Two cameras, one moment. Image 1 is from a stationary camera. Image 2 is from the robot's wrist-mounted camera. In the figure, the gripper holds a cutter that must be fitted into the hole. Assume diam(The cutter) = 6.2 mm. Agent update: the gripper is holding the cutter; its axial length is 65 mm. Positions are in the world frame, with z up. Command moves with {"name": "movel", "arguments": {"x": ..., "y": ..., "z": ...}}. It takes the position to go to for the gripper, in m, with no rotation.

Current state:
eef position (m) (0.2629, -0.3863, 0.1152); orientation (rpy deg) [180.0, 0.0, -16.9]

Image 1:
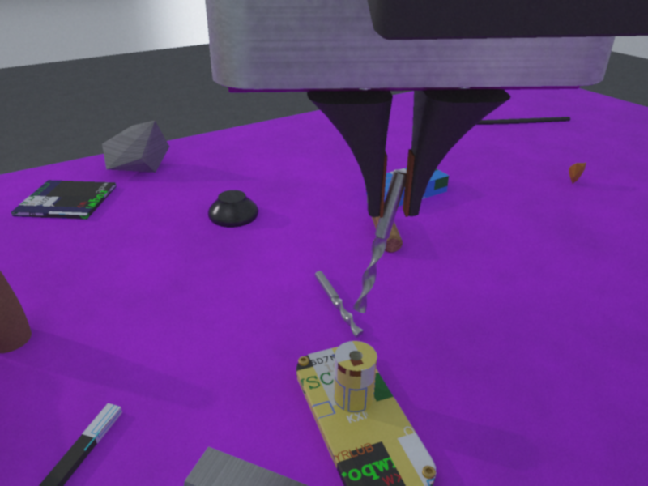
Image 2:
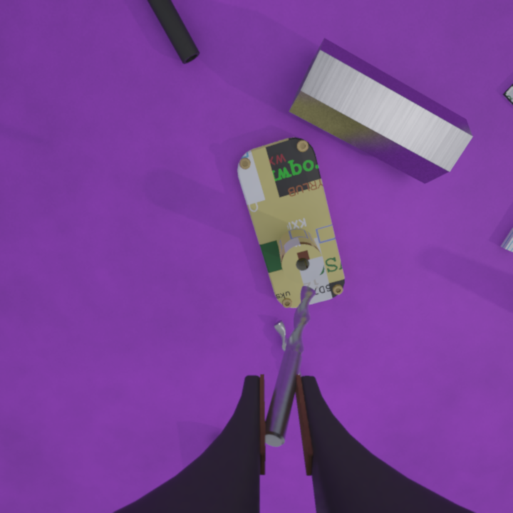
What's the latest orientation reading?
[180.0, 0.0, -16.9]
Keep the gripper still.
{"name": "movel", "arguments": {"x": 0.2629, "y": -0.3863, "z": 0.1152}}
